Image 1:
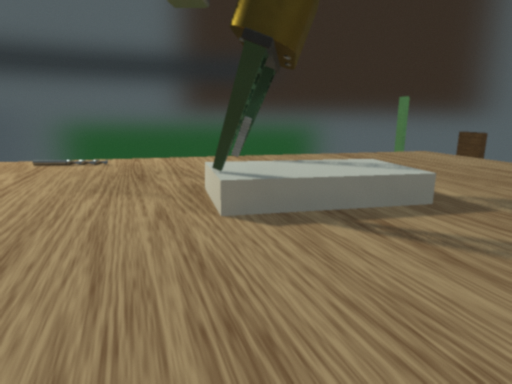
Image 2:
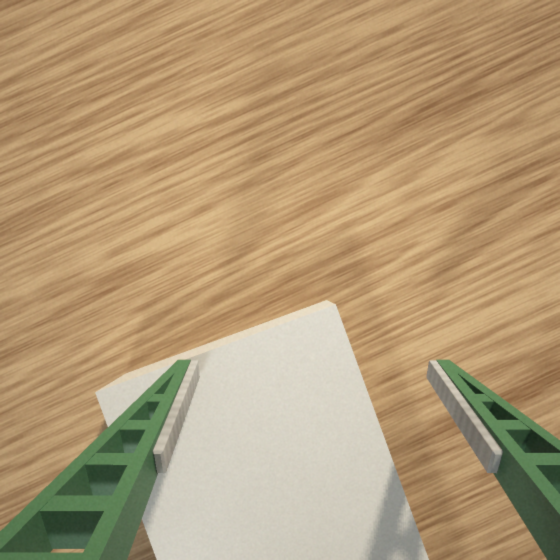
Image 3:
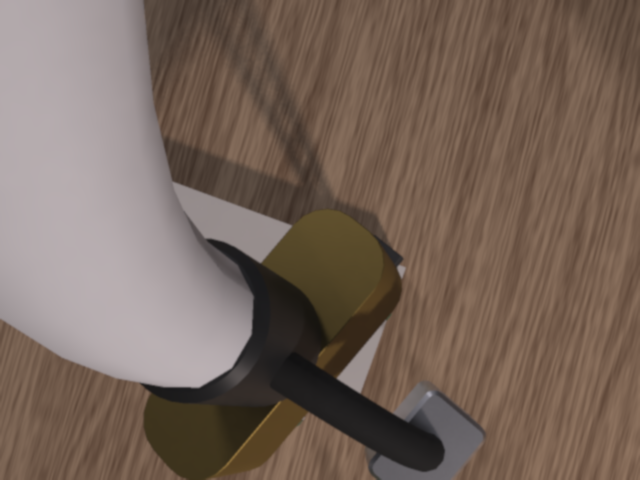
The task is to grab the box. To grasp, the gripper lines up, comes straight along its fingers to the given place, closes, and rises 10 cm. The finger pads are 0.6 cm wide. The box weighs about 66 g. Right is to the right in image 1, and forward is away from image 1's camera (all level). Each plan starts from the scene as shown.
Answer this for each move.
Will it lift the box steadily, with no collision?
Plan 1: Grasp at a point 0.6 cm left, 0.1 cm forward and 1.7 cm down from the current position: No.
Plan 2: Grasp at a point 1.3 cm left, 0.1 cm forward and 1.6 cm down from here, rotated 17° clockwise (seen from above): No.
